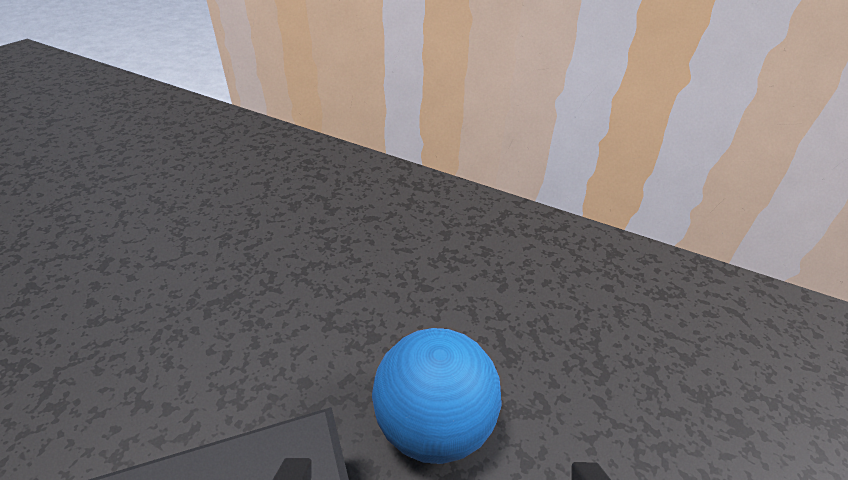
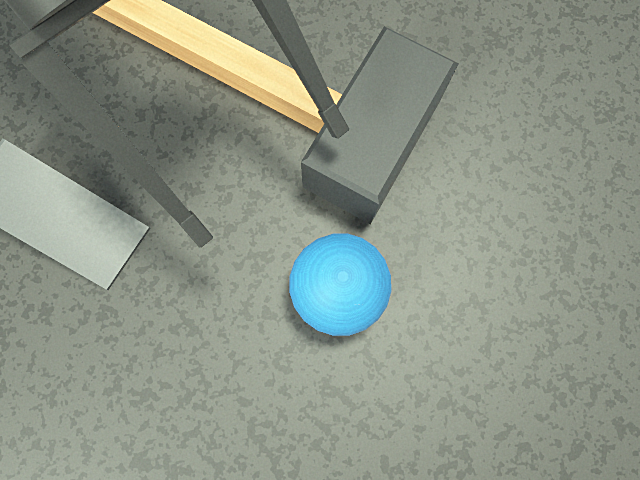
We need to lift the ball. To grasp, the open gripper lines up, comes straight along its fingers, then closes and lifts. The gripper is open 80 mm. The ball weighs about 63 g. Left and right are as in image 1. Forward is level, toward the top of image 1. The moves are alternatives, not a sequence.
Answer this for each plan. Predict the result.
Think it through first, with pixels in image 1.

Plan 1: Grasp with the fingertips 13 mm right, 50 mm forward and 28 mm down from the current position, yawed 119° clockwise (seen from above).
Open fingertips: (418, 463) and (501, 318)
Their height above the table: 48 mm
Way in: clear.
The fingers overlap it by 18 mm from their tips.
They meet a corner or a slope.
That's too steep for friction to hold.
Answer: It slips out of the fingers as they lift.

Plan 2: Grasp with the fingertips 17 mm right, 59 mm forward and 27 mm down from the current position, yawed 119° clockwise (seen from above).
Open fingertips: (430, 438) and (507, 302)
Their height above the table: 50 mm
Way in: clear.
The fingers overlap it by 17 mm from their tips.
They meet a corner or a slope.
That's too steep for friction to hold.
Answer: It slips out of the fingers as they lift.

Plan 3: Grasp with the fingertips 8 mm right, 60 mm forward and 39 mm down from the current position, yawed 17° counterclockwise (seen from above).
Open fingertips: (364, 397) and (529, 354)
Their height above the table: 37 mm
Way in: clear.
The fingers overlap it by 26 mm from their tips.
Width at the pads: 56 mm
Once gripped, the pads press on it about 10° from head-on.
Weight: about 63 g
Center of mass: (436, 393)
The pads can hold that.
Answer: It's held firmly, and lifts cleanly.
